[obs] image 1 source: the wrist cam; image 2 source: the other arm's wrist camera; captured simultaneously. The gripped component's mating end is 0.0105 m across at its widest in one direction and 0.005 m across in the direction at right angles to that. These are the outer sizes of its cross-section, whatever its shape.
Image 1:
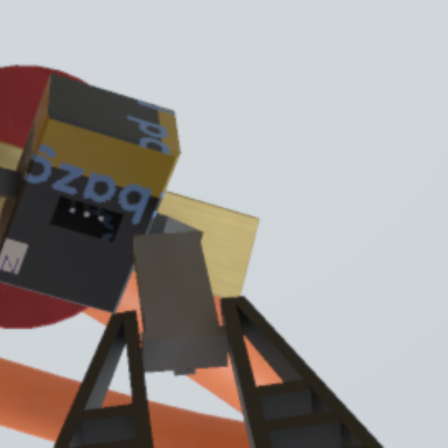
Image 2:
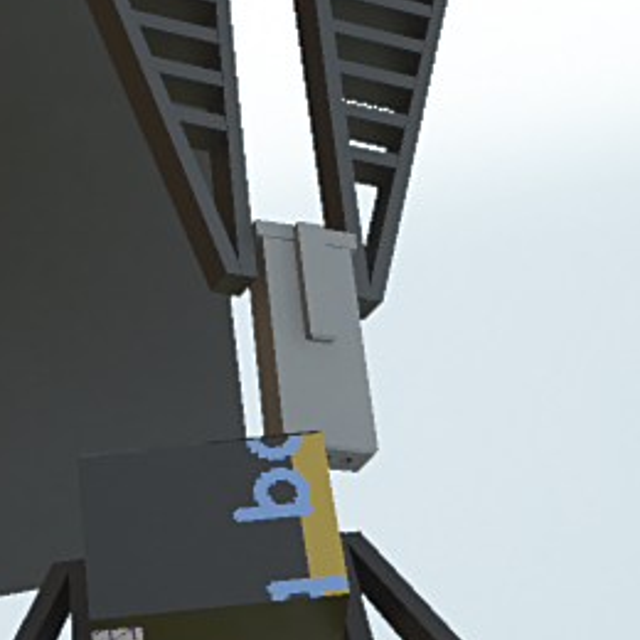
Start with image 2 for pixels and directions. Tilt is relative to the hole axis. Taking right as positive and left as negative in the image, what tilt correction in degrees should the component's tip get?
3°
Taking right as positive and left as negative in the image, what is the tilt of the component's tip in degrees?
-3°
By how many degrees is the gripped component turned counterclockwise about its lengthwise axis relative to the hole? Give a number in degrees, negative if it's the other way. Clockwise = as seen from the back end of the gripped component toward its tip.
21
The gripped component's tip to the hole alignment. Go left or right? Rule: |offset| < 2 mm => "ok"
Left
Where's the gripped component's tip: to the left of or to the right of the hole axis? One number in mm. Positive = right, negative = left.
12
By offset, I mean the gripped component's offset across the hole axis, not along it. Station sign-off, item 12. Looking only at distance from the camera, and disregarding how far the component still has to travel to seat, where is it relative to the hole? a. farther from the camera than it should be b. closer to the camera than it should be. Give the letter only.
a
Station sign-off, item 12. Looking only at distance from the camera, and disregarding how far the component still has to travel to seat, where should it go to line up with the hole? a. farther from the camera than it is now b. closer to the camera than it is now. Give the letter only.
b
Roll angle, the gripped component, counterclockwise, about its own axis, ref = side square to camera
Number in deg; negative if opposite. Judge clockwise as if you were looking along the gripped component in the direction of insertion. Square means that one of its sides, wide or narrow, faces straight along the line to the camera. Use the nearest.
27
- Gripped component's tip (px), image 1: (166, 245)
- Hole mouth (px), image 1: (86, 219)
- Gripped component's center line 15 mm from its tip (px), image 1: (176, 302)
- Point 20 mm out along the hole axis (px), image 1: (86, 290)
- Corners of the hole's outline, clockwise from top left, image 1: (60, 195), (124, 214), (113, 242), (49, 224)
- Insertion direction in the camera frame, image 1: [-0.04, -0.34, 0.94]
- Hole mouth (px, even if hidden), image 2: (208, 513)
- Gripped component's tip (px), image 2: (322, 458)
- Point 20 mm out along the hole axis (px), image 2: (186, 338)
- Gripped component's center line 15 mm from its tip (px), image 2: (307, 331)
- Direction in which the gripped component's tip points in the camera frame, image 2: [0.04, 0.79, -0.61]
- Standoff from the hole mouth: 6 mm
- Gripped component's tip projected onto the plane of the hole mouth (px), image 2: (331, 512)
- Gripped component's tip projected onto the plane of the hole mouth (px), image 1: (163, 225)
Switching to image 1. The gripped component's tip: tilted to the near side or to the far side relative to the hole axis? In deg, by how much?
Near side, 1°
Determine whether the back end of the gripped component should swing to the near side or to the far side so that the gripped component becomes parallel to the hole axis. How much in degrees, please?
Near side, 1°
